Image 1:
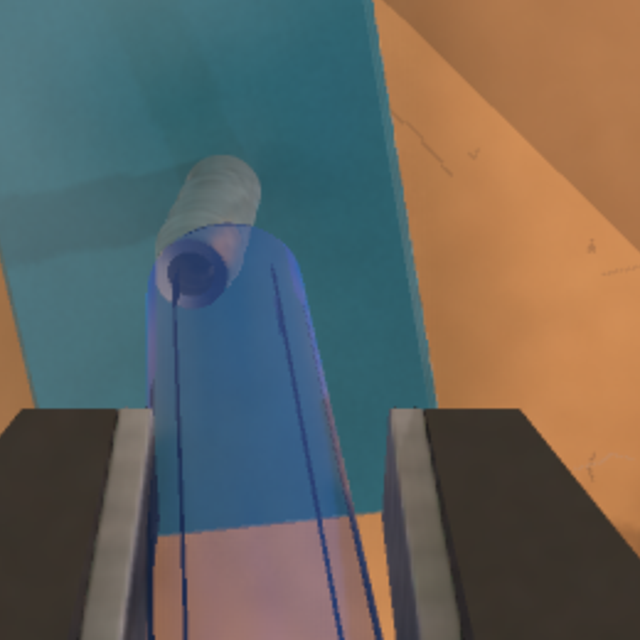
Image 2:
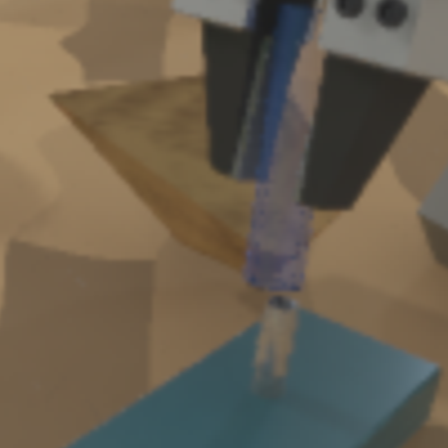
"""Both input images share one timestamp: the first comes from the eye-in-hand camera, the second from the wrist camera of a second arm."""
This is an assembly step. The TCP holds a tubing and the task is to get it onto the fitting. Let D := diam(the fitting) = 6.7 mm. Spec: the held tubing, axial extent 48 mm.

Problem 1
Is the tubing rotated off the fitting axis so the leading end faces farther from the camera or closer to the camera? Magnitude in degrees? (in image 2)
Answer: Closer, 16 degrees
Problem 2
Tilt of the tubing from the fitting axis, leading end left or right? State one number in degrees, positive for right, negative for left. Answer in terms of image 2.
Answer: 1
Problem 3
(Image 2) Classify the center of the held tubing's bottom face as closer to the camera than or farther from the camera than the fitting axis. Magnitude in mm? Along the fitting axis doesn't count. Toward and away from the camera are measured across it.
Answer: Farther, 1.4 mm
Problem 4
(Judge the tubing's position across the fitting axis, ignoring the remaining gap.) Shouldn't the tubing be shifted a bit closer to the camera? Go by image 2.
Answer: Yes
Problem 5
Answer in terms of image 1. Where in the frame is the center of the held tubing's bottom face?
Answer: (224, 286)
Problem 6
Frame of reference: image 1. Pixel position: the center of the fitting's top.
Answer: (190, 274)
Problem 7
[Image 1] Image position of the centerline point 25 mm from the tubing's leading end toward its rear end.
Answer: (260, 613)
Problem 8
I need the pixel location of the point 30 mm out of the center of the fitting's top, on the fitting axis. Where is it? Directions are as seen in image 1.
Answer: (79, 560)
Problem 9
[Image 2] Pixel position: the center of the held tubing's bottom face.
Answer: (272, 285)
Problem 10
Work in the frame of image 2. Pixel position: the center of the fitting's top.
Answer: (283, 303)
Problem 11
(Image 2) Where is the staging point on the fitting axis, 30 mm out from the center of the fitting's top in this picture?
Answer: (310, 143)
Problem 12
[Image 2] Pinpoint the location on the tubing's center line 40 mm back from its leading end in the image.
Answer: (304, 56)
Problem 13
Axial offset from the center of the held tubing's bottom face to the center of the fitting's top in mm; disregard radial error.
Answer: 2.4 mm
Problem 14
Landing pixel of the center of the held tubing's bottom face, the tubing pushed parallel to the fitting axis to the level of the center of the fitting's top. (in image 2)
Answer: (270, 297)
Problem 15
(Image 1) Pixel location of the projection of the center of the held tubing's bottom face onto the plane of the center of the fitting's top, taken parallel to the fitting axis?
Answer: (229, 272)
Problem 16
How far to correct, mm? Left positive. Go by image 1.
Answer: 2.5 mm
